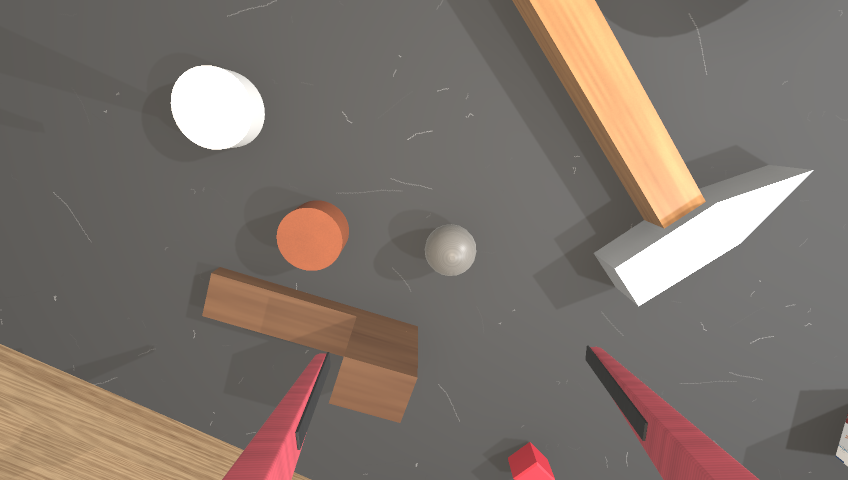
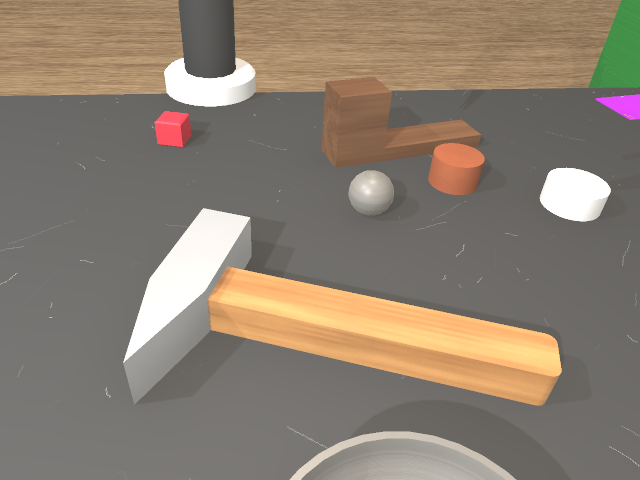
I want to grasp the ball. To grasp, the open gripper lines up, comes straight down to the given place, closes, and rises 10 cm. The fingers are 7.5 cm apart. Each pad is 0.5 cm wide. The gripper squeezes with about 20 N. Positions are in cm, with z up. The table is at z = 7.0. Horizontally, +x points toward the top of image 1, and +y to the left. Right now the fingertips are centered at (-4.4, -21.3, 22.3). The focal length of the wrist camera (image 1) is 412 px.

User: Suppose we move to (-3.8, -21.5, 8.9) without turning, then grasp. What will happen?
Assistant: A finger catches its edge, and pushes it aside.

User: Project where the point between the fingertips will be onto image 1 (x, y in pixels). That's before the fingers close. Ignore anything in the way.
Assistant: (439, 227)

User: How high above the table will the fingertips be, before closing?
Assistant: 1.9 cm

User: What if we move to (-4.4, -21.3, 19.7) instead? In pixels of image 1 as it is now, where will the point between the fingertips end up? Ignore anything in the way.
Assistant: (451, 315)

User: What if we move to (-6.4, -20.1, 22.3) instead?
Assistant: (415, 415)

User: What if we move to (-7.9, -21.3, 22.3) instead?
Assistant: (455, 455)

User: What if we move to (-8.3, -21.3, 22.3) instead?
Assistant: (455, 465)
